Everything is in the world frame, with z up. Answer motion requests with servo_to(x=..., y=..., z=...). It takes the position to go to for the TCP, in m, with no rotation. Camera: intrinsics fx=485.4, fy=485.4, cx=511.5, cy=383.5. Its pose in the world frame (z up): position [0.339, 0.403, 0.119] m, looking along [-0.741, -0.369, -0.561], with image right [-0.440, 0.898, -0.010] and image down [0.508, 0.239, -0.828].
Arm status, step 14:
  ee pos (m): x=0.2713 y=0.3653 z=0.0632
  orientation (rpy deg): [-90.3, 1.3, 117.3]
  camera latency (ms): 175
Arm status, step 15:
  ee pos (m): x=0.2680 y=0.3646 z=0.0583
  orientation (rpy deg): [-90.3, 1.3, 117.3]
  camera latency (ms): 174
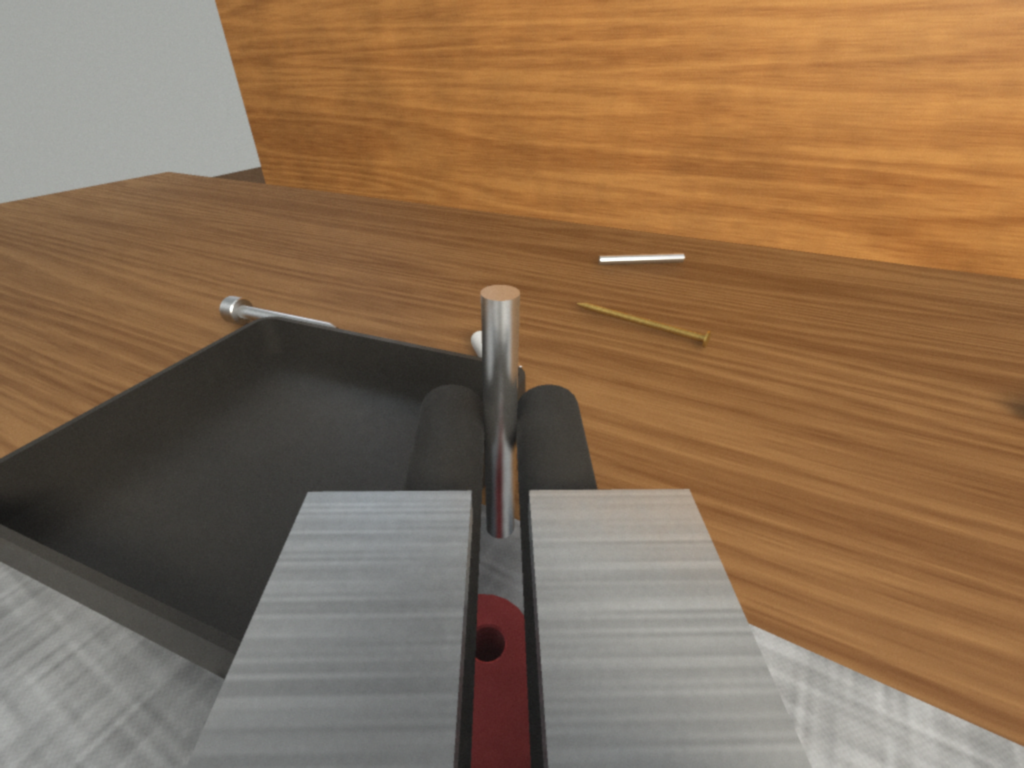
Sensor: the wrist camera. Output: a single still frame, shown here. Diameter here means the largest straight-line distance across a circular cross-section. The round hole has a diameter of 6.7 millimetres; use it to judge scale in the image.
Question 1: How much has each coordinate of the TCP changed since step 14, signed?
x=-0.0033 y=-0.0007 z=-0.0049

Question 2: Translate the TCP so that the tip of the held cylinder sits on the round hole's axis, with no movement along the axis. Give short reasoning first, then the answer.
Now at x=0.2680 y=0.3646 z=0.0583
Move by x=0.0227 y=0.0088 z=0.0000
x: 0.2680 + 0.0227 = 0.2907
y: 0.3646 + 0.0088 = 0.3734
z: 0.0583 + 0.0000 = 0.0583
Answer: servo_to(x=0.2907, y=0.3734, z=0.0583)
